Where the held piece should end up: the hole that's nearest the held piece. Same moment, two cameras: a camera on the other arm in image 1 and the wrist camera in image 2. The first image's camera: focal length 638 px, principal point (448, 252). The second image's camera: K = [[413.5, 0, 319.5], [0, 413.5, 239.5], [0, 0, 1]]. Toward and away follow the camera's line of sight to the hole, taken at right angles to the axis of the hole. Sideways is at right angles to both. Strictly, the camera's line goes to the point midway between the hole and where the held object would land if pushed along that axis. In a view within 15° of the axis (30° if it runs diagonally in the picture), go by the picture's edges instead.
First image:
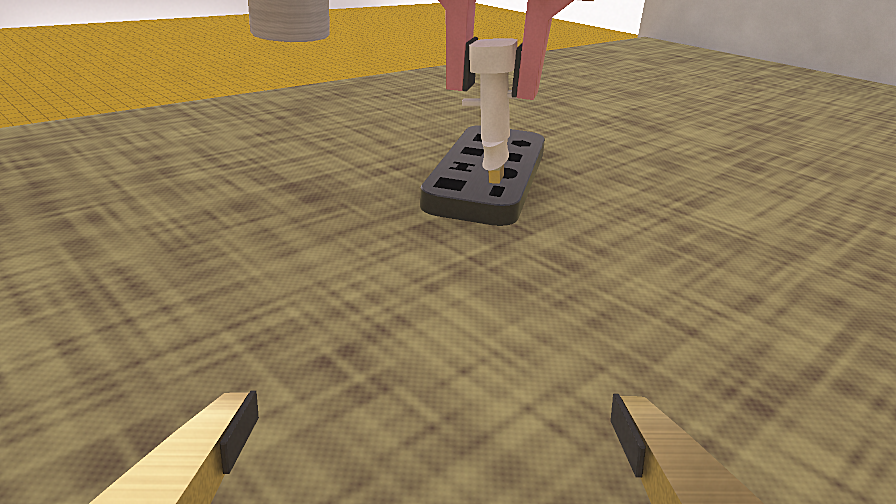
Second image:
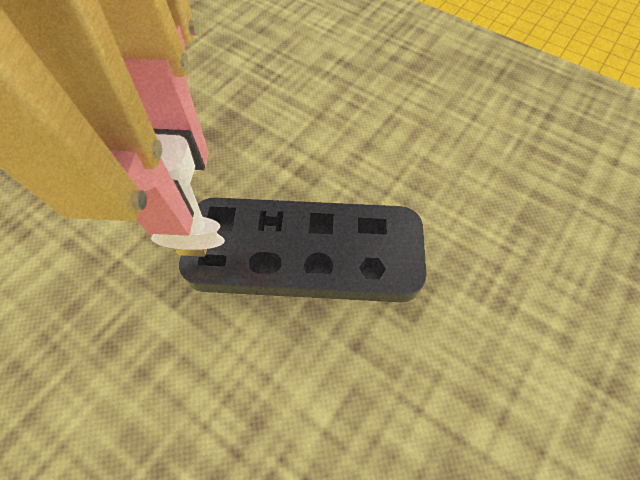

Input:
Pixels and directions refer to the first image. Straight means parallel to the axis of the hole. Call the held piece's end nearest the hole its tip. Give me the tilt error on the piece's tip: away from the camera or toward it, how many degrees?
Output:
Toward the camera, 1.8°
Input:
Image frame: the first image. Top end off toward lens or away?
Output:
away
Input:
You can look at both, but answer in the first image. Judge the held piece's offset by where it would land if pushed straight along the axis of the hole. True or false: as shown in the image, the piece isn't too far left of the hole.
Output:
False
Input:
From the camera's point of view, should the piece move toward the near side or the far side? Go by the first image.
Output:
Toward the far side.
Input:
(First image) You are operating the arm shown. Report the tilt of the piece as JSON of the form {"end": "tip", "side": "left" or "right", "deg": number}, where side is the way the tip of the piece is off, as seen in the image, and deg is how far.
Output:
{"end": "tip", "side": "right", "deg": 6.7}
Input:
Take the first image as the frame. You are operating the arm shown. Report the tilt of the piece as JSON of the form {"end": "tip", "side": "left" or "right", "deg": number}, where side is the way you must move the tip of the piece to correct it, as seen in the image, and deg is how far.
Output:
{"end": "tip", "side": "left", "deg": 6.7}
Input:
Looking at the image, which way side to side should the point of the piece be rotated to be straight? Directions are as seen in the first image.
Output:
Left
